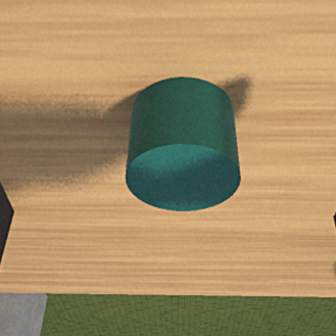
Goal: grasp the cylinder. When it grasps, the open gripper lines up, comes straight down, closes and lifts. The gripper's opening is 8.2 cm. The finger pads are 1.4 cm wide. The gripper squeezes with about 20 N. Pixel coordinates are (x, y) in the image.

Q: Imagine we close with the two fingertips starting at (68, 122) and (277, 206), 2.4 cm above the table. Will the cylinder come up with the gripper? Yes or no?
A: Yes
